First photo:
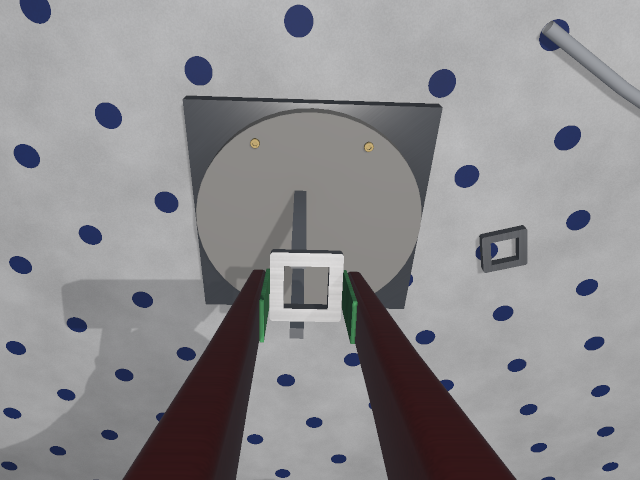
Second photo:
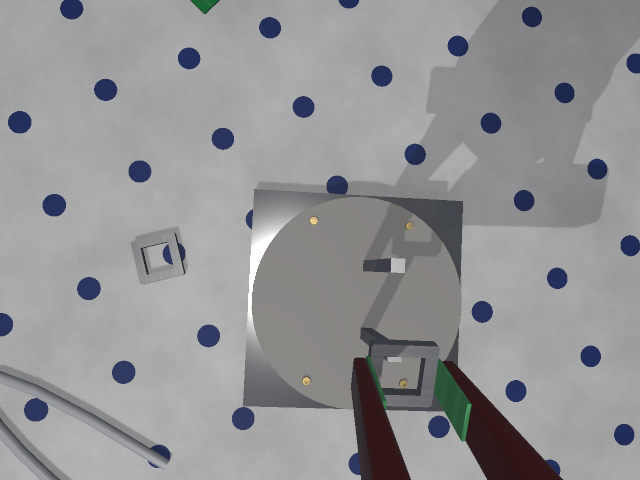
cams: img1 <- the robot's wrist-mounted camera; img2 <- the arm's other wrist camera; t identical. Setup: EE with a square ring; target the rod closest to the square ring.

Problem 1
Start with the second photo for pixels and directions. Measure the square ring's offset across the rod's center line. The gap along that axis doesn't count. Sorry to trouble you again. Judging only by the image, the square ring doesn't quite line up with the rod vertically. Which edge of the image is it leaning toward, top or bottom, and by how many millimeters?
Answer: Bottom, 2 mm
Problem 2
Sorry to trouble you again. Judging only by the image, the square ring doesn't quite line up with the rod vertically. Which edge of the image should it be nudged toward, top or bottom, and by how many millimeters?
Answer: Top, 2 mm
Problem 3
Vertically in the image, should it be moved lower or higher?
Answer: Higher
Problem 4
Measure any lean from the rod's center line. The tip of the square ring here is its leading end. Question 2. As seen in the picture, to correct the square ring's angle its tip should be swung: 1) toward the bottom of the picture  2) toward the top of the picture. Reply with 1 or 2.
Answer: 1
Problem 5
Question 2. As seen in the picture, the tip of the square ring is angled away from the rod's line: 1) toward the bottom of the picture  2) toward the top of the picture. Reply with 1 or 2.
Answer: 2
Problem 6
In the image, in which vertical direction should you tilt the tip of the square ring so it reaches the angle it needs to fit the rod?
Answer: Down
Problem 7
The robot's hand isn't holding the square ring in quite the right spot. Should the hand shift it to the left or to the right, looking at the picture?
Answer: It should shift it to the right.
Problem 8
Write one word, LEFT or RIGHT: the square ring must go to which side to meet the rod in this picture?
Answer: RIGHT
